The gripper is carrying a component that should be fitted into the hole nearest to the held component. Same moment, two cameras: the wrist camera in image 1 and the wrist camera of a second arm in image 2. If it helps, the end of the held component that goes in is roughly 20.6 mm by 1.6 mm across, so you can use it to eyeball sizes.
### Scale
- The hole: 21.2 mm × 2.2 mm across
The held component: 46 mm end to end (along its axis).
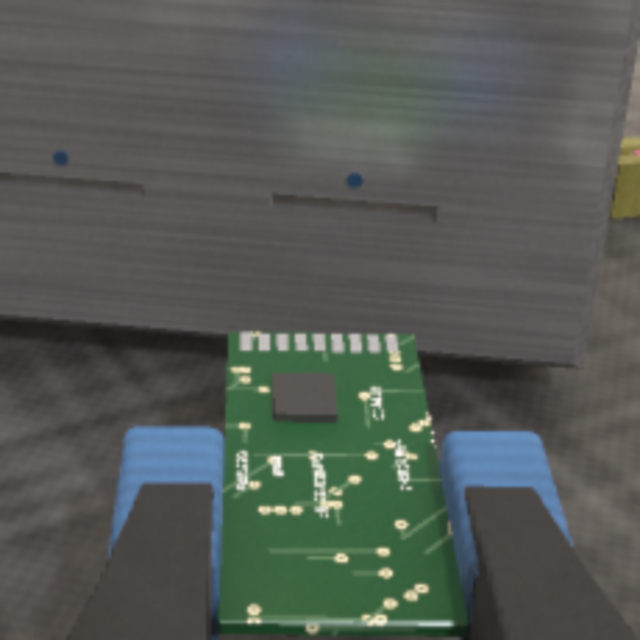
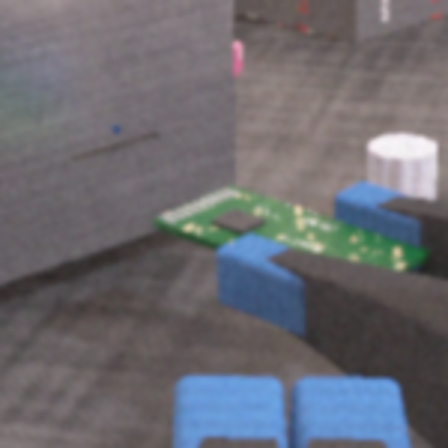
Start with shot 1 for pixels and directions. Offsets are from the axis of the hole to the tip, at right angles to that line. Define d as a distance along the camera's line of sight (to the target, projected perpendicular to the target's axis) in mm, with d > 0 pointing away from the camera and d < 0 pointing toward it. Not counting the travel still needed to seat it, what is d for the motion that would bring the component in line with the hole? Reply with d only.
-4

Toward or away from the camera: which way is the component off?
Away from the camera

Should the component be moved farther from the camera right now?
No

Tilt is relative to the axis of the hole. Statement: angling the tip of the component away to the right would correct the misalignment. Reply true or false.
true

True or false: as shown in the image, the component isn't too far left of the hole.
False

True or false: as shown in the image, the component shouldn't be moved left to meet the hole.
True

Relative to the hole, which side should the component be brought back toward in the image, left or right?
Right
